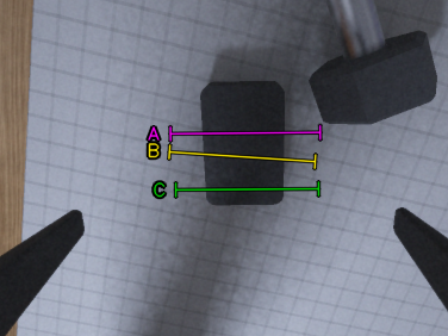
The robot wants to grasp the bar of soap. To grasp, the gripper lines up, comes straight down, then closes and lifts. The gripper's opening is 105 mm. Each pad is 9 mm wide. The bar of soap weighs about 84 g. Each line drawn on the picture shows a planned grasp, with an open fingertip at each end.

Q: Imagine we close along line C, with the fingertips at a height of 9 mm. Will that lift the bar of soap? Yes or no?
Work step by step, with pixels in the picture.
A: Open fingertips: (175, 189) and (318, 188)
Way in: clear.
The fingers overlap it by 16 mm from their tips.
Width at the pads: 52 mm
Once gripped, the pads press on it head-on.
Weight: about 84 g
Center of mass: (244, 143), 36 mm horizontally from the middle of where it's gripped
The pads can hold that.
Answer: Yes
